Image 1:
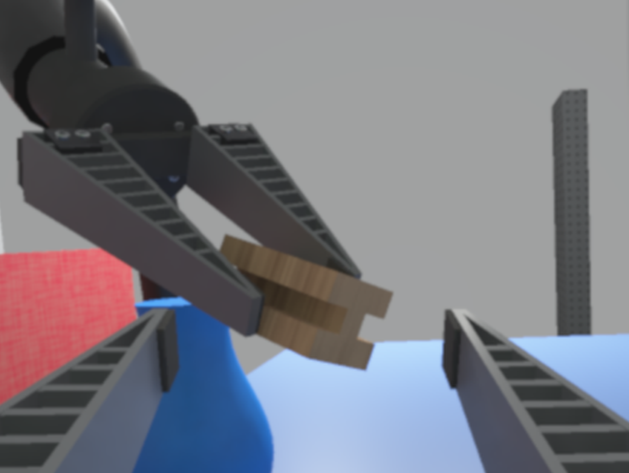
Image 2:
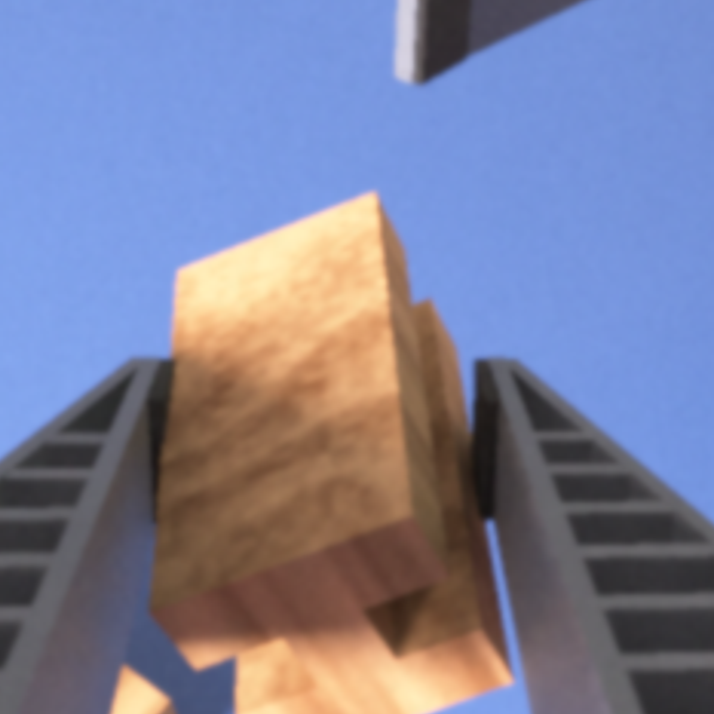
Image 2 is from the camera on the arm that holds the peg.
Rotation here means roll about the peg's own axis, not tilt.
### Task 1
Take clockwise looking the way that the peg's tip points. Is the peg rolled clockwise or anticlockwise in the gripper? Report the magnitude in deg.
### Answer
25 degrees anticlockwise

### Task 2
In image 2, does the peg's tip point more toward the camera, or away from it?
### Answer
Away

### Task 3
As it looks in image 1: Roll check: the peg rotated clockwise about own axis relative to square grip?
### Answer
Yes
